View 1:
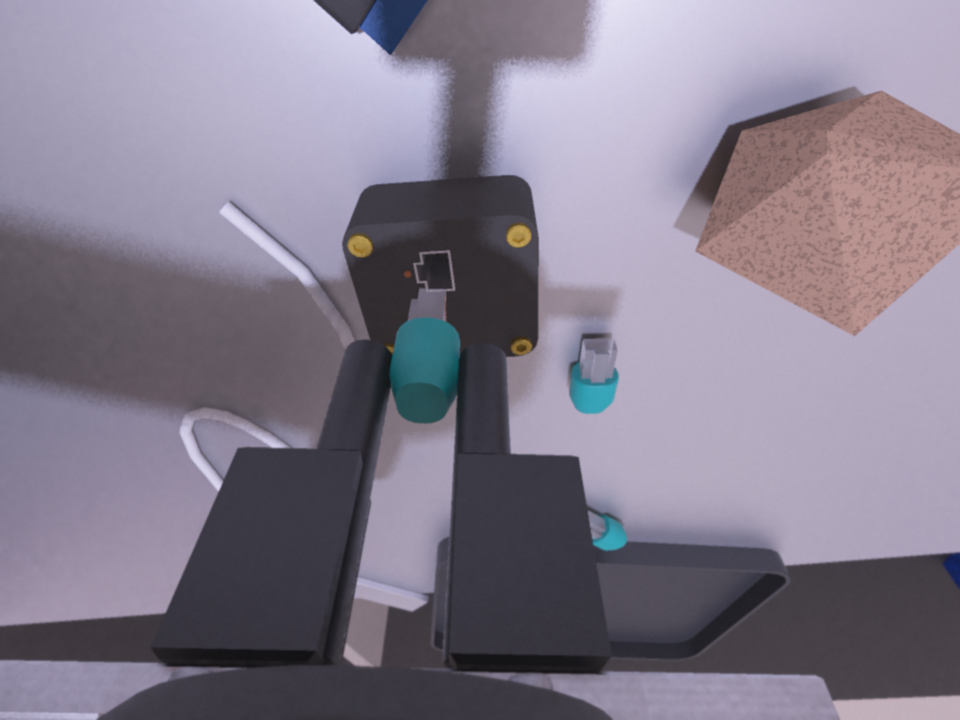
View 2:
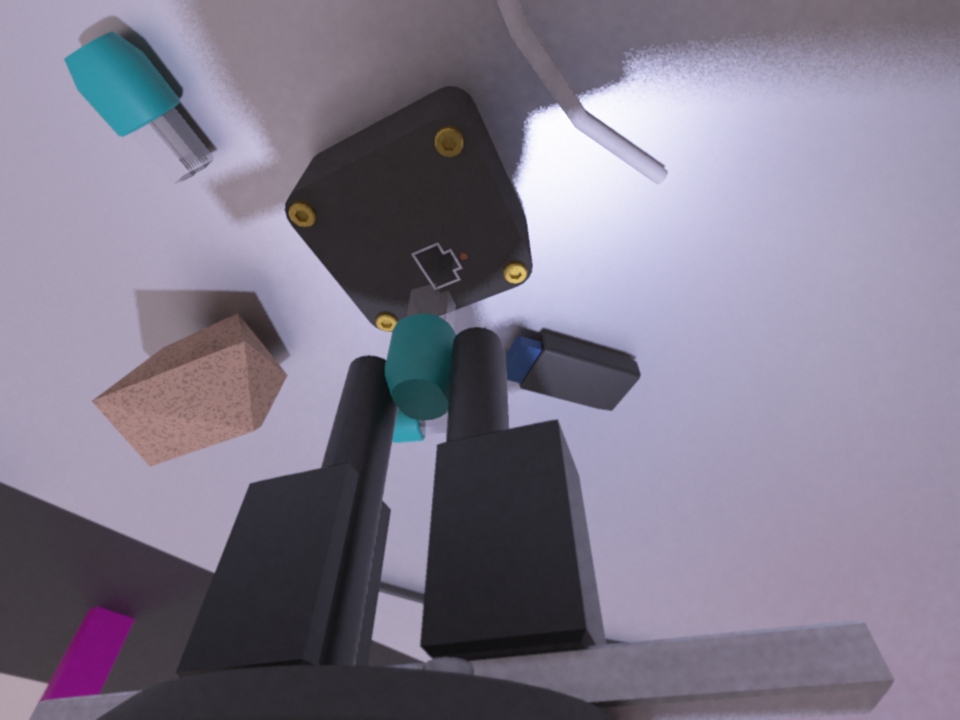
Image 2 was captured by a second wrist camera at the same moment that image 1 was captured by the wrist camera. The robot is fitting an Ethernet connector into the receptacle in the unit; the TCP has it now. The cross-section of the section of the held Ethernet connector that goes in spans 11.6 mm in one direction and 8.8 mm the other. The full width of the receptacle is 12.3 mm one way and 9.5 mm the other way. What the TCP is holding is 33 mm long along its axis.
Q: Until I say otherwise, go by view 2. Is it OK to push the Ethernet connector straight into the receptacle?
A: No. Roll the Ethernet connector 6 deg anticlockwise, as seen from its back end. Then guide it straight in.
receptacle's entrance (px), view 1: x=437, y=271
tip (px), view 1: x=433, y=306
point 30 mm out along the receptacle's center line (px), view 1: x=429, y=342
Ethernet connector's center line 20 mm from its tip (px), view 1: x=426, y=360
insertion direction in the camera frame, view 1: [0.01, -0.69, 0.73]
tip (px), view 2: x=432, y=303
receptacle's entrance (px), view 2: x=436, y=267
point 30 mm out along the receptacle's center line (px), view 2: x=427, y=337
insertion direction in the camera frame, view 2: [0.01, -0.69, 0.73]
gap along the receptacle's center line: 1.63 cm
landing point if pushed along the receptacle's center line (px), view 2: x=436, y=267
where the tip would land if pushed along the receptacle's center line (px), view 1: x=437, y=271
